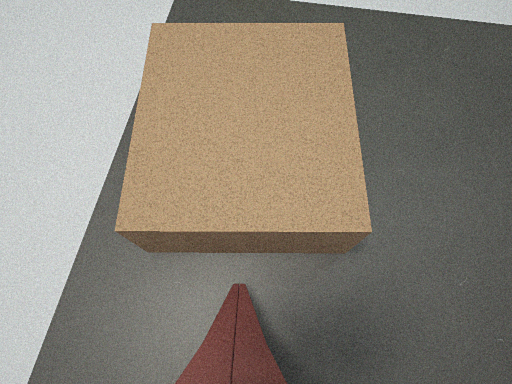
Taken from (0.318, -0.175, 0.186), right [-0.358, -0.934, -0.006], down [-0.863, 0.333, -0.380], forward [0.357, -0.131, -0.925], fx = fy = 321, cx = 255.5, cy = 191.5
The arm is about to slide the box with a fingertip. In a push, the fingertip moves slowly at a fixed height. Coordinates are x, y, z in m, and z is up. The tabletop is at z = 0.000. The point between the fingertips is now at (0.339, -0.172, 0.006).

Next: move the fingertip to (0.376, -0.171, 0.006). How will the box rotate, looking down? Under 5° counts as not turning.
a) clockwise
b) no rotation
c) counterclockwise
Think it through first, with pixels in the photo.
The push goes from (239, 286) to (215, 224).
In the photo, it goes mostly up.
The center of mass is at (246, 136). Projected to the push's height, it's at (247, 150).
The push's line passes left of the center of mass.
Pushing up, left of the center of mass, turns it clockwise.
Answer: a
